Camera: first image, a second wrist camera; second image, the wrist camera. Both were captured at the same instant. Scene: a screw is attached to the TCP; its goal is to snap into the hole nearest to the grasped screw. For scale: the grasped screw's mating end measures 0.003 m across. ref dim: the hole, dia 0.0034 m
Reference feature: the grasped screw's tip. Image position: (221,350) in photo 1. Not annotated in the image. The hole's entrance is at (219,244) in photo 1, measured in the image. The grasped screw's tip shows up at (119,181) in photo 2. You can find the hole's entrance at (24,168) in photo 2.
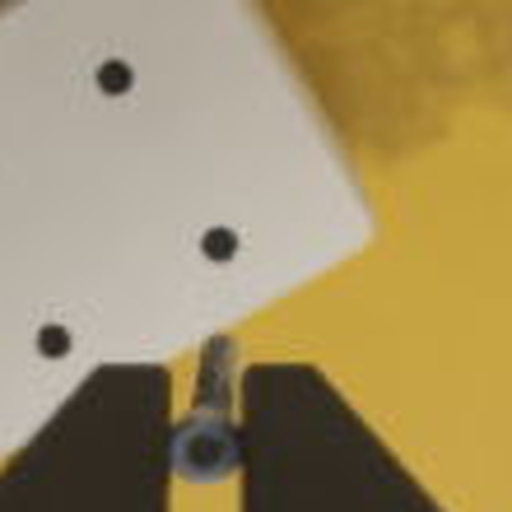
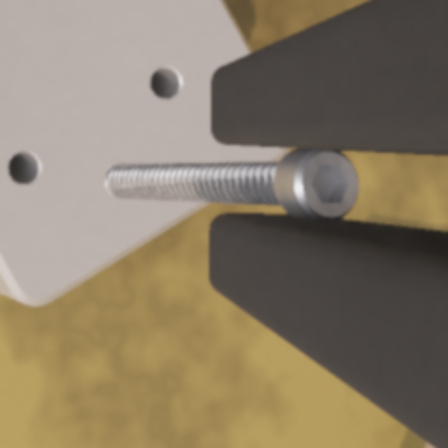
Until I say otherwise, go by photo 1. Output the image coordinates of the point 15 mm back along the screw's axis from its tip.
(212,403)

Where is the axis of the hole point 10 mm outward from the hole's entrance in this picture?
(219,276)

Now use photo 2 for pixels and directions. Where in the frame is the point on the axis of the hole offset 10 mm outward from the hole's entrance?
(59,172)

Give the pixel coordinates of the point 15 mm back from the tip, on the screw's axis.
(225,182)

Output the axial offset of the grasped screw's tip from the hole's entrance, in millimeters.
26

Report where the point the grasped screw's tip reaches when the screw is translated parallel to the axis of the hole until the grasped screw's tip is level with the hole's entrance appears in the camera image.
(14,168)

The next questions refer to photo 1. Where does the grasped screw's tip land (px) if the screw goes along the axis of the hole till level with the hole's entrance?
(219,256)

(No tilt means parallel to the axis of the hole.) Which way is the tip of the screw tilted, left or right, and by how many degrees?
Right, 3 degrees

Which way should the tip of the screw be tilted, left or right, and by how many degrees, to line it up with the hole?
Left, 3 degrees

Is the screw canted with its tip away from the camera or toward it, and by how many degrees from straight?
Tip away from the camera, 5°

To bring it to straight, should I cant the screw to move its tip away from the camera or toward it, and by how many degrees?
Tip toward the camera, 5°

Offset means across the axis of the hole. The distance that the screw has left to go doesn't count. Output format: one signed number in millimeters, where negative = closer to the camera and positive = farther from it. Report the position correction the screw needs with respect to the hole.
-1

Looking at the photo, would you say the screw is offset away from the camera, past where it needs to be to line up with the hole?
Yes
